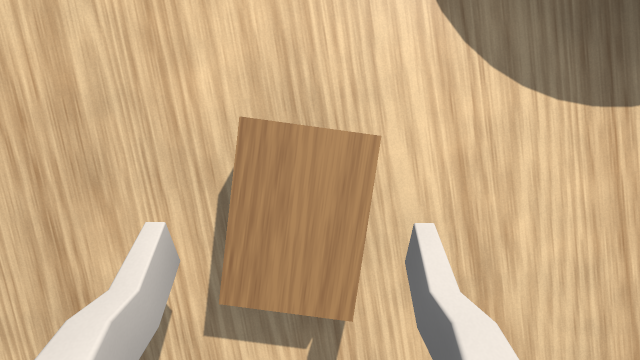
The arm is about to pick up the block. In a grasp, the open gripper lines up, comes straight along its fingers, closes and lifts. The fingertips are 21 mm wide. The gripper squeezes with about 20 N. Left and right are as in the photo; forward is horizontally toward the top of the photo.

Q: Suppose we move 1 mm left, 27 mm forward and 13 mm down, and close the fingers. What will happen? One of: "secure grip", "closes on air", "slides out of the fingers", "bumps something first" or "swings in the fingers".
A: secure grip
